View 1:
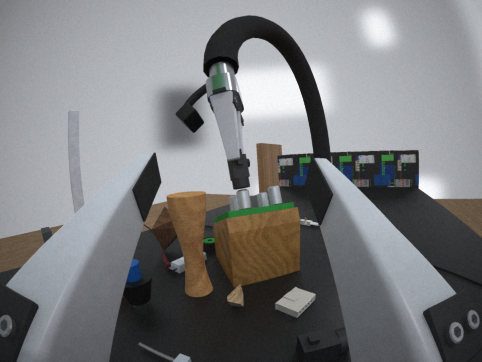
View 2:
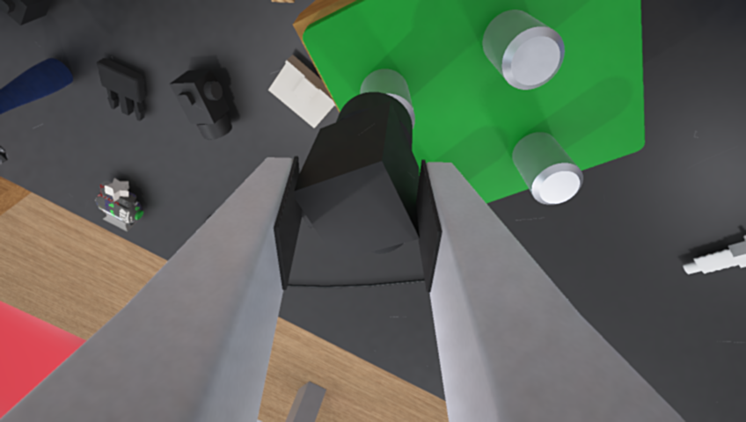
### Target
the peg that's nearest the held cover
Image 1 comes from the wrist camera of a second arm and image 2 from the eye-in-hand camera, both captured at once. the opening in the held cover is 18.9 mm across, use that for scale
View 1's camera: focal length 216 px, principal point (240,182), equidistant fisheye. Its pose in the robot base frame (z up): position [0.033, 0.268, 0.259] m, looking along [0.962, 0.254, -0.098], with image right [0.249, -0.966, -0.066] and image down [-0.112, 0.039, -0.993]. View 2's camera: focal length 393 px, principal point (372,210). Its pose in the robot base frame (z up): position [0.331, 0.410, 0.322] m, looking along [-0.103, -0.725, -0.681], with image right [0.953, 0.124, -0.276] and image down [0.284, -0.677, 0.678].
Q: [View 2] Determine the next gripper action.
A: Swing the held cover's rear end 6° right, pivoting on its leading end. Move the held cover 4.0 mm right. Then guide it straight on.
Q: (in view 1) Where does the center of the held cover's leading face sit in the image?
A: (241,188)
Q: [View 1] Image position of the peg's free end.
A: (242,190)
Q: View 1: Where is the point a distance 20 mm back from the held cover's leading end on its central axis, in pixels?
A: (239,173)
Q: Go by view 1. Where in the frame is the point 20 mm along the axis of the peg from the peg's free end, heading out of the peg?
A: (239,176)
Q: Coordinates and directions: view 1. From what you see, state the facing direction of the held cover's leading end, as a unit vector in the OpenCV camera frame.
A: [0.18, 0.98, -0.10]
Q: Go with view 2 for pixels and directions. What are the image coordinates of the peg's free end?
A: (387,123)
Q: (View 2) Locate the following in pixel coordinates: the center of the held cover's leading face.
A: (374,128)
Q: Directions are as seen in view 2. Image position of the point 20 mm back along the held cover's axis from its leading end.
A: (368,161)
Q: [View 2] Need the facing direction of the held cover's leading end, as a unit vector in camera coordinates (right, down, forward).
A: [0.09, -0.60, 0.80]
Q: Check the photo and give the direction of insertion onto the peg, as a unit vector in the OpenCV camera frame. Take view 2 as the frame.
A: [-0.01, -0.60, 0.80]
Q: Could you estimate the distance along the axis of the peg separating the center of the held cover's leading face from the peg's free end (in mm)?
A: 2.5
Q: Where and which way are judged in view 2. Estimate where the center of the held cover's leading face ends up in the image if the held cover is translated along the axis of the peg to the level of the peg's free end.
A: (374,125)
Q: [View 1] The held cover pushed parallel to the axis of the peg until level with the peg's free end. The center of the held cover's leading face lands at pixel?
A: (242,189)
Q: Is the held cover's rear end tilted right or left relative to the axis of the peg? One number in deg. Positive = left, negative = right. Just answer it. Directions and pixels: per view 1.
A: 1
